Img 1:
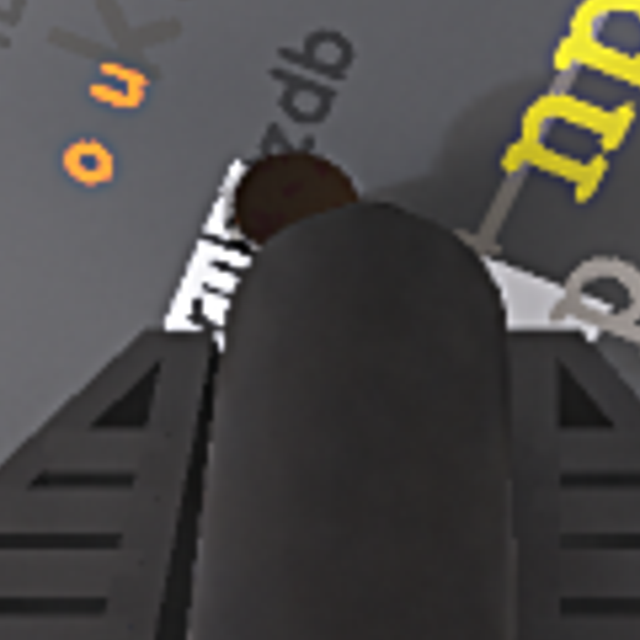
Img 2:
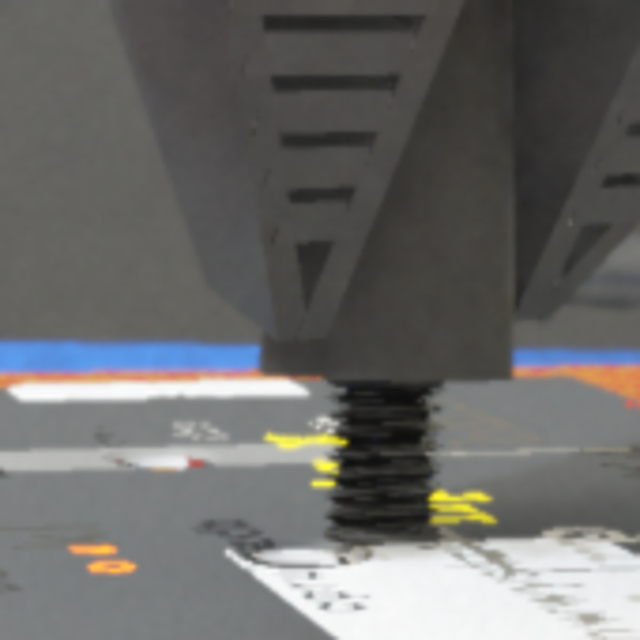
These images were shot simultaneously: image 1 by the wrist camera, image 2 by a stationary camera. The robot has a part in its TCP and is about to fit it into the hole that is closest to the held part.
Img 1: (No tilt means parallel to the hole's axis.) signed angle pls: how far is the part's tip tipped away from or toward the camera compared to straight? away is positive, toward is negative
+5°

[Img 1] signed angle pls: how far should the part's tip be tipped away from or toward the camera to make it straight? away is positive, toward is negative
-5°

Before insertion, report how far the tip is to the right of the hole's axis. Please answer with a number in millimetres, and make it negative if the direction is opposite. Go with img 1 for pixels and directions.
6.5

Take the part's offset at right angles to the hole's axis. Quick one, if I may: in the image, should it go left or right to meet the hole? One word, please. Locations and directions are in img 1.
left

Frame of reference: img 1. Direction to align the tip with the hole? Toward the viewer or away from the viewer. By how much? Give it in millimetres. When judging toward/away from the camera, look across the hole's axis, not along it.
toward, 1.7 mm

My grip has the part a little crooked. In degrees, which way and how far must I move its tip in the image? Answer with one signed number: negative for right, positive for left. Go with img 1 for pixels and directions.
-3°

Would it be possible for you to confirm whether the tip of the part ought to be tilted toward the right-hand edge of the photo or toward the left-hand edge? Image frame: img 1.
It ought to be tilted toward the right-hand edge.
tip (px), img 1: (369, 253)
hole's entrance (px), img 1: (295, 213)
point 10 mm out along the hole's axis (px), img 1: (279, 280)
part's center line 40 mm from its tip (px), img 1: (356, 556)
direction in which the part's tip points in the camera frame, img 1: [-0.06, -0.35, 0.93]
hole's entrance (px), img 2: (302, 553)
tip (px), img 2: (381, 539)
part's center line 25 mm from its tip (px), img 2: (389, 228)
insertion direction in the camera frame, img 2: [-0.02, 0.95, 0.31]
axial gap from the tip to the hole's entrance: 1.1 mm
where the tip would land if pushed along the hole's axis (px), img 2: (381, 551)
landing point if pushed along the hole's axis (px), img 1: (370, 246)

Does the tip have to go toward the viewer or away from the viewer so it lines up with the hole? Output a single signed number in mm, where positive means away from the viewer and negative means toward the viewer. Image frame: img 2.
-1.6

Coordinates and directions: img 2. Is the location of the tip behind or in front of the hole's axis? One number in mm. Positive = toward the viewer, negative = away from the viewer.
-1.6
